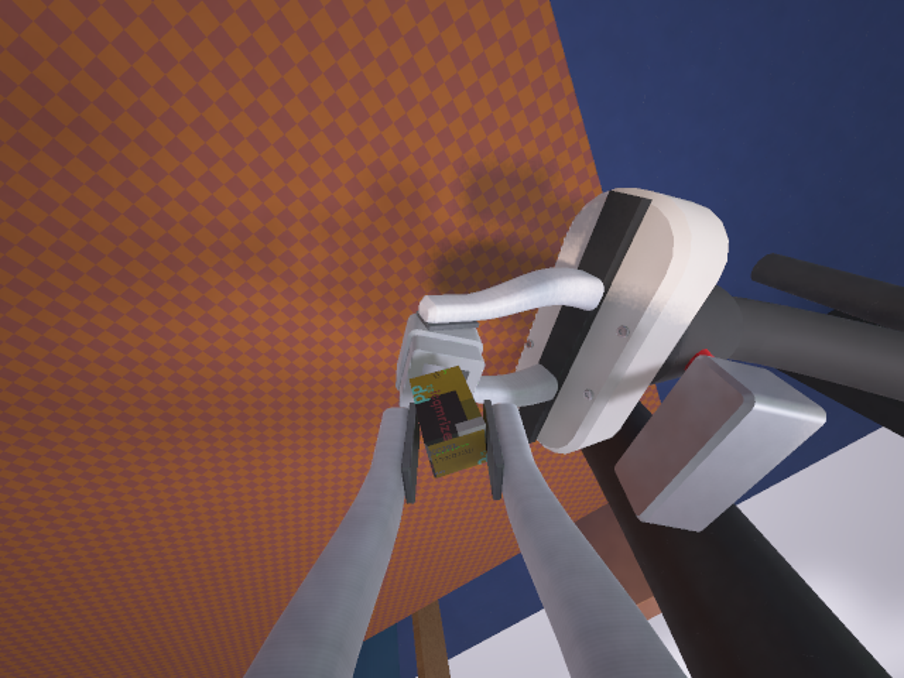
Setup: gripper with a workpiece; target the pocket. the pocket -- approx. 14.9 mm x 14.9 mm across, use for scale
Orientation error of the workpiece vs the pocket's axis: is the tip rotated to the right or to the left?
Left
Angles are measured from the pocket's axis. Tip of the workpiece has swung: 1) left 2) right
1
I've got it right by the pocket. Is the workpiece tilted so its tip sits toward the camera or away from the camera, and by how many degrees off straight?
Tip toward the camera, 5°
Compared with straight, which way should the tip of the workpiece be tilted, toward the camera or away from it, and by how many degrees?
Away from the camera, 5°
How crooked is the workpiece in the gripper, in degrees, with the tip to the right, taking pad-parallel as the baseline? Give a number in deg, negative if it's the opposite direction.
-13
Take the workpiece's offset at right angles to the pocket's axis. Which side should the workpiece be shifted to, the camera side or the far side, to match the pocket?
The far side, 5.5 mm.
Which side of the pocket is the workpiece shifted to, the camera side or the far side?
The camera side, 5.5 mm.
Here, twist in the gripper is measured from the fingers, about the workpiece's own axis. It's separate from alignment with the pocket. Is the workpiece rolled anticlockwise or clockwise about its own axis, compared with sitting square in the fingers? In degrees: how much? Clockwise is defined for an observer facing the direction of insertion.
Anticlockwise, 6°
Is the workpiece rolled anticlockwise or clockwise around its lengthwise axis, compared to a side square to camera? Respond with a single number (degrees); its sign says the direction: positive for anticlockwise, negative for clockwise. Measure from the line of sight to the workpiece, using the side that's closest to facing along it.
-4
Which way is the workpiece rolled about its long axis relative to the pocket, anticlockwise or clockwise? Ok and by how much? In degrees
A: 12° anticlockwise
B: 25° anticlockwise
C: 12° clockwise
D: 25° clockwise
B
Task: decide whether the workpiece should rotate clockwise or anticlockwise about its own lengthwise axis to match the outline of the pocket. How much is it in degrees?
Clockwise, 25°
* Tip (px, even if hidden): (437, 388)
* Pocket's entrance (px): (441, 386)
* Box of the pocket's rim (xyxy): [413, 363, 470, 406]
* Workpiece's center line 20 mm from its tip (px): (456, 445)
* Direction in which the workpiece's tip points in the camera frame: [-0.26, -0.55, 0.80]
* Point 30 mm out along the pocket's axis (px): (452, 464)
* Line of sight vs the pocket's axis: 39°
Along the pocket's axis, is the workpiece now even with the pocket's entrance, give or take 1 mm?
No
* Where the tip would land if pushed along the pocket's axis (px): (435, 372)
